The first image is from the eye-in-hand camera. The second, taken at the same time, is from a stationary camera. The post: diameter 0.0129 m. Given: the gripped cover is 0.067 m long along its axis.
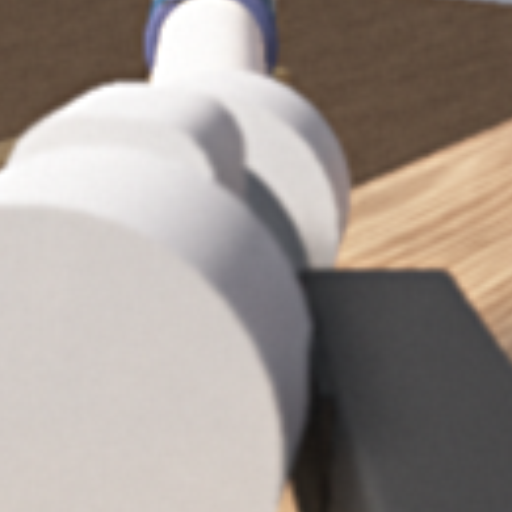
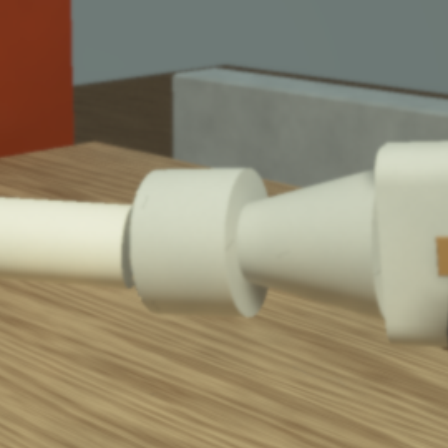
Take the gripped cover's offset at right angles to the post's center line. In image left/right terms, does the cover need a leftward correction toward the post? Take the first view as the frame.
Yes
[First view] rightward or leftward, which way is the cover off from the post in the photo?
rightward
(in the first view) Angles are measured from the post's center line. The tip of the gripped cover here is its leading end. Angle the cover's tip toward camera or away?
toward
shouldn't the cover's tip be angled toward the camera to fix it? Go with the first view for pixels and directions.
yes
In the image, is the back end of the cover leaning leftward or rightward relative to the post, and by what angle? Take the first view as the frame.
Leftward, 8°
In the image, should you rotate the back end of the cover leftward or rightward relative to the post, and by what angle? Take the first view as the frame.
Rightward, 8°
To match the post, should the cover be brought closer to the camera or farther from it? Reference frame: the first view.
Farther
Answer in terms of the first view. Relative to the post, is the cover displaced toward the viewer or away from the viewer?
Toward the viewer
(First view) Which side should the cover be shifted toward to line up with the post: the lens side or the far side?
the far side
